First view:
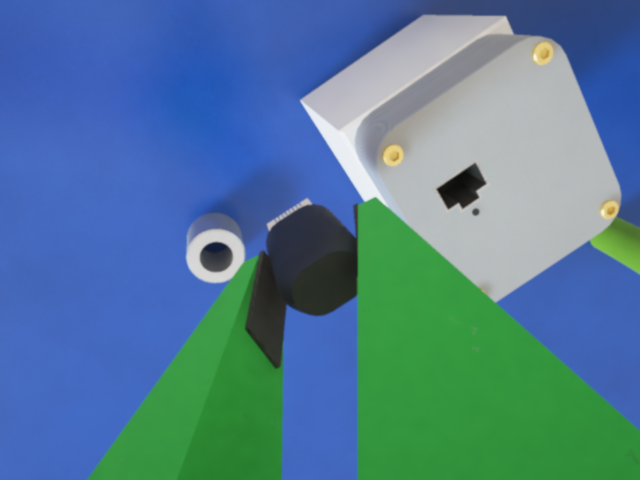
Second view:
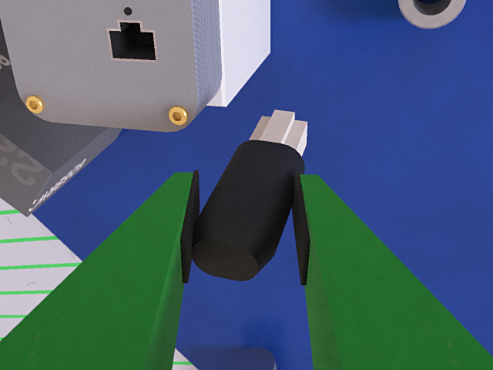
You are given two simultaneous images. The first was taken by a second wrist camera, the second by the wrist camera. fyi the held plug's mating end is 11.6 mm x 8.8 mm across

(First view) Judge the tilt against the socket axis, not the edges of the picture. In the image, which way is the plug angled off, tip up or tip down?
Tip down

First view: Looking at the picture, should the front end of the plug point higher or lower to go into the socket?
higher

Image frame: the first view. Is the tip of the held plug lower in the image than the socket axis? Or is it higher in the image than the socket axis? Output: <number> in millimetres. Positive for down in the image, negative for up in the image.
6

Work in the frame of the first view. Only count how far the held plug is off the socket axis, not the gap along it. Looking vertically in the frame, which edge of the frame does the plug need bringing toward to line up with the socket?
The top edge
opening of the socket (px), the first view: (461, 186)
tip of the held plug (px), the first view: (294, 222)
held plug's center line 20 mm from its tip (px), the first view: (305, 241)
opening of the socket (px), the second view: (132, 45)
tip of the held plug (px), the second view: (284, 129)
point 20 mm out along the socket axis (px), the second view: (94, 68)
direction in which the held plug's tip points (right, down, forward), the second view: [0.28, -0.57, 0.77]
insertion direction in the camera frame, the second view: [0.25, -0.47, 0.84]
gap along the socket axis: 3 mm
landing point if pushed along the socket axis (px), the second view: (286, 125)
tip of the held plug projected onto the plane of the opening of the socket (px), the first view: (292, 218)

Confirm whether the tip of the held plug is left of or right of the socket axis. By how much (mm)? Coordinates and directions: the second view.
41 mm right
